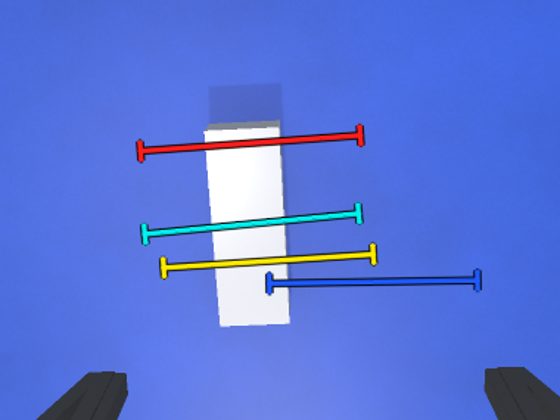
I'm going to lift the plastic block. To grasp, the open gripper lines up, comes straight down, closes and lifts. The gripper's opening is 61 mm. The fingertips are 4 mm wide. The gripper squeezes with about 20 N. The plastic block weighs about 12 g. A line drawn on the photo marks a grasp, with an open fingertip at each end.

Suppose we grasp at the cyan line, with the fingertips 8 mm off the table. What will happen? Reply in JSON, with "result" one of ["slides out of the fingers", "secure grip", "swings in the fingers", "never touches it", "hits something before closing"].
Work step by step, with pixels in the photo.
Open fingertips: (144, 234) and (358, 213)
Way in: clear.
The fingers overlap it by 4 mm from their tips.
Width at the pads: 19 mm
Once gripped, the pads press on it head-on.
Weight: about 12 g
Center of mass: (249, 224), 1 mm horizontally from the middle of where it's gripped
The pads can hold that.
Answer: {"result": "secure grip"}
